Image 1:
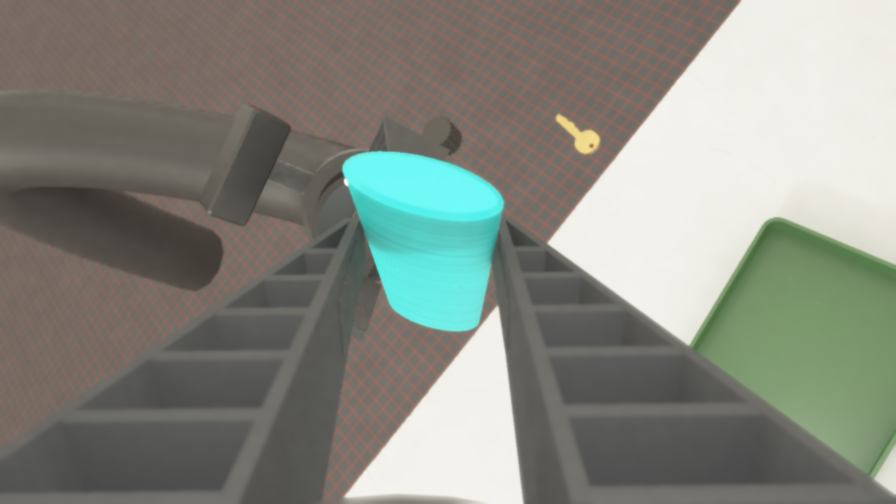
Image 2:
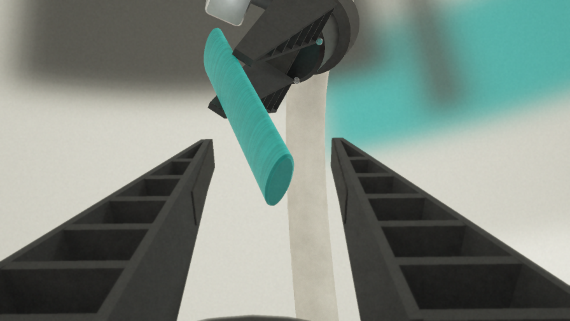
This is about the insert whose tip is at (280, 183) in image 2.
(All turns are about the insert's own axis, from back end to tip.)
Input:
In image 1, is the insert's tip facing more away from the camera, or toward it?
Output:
away
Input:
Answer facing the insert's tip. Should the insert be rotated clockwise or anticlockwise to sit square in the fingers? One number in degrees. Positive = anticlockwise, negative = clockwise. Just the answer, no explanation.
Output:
-16
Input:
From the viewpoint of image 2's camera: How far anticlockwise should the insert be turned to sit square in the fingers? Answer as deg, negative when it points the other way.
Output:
-16
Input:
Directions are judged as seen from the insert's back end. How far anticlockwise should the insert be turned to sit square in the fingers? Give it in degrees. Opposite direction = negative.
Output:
16
